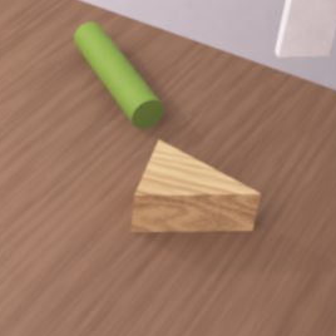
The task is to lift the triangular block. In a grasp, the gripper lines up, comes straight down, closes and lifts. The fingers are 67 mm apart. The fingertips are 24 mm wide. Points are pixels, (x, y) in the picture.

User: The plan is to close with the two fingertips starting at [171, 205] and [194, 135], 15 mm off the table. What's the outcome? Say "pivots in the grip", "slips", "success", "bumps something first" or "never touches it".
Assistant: bumps something first
